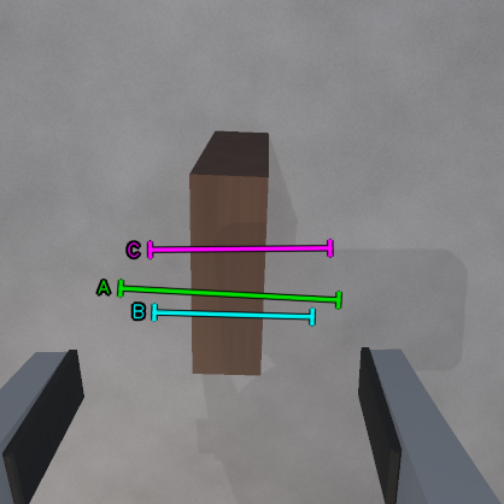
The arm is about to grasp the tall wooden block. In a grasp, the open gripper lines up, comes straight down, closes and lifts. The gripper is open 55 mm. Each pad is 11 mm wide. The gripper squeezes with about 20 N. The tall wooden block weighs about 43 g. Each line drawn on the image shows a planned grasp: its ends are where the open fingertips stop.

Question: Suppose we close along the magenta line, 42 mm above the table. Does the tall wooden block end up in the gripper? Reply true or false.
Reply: true
